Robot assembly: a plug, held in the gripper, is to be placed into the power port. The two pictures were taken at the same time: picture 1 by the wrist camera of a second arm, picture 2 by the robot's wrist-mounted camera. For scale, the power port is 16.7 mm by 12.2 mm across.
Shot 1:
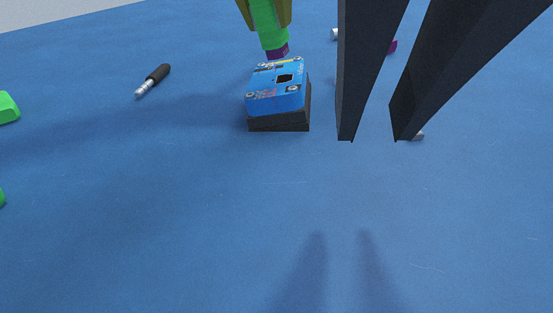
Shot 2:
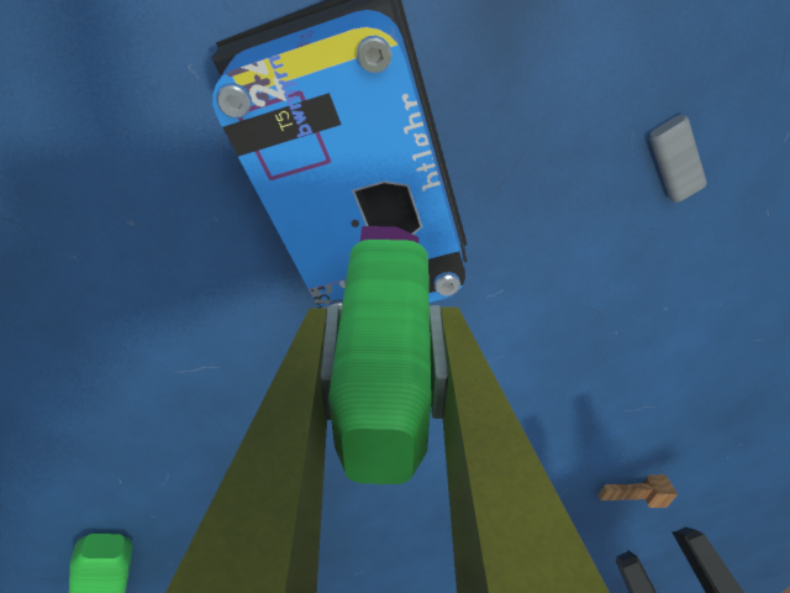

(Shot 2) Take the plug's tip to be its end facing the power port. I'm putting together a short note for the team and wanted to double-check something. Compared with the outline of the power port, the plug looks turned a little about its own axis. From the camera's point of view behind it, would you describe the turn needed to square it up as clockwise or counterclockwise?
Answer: Counterclockwise

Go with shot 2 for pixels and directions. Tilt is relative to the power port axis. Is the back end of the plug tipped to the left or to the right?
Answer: left

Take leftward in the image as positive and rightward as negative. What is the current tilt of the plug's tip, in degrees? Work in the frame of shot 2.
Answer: -3°
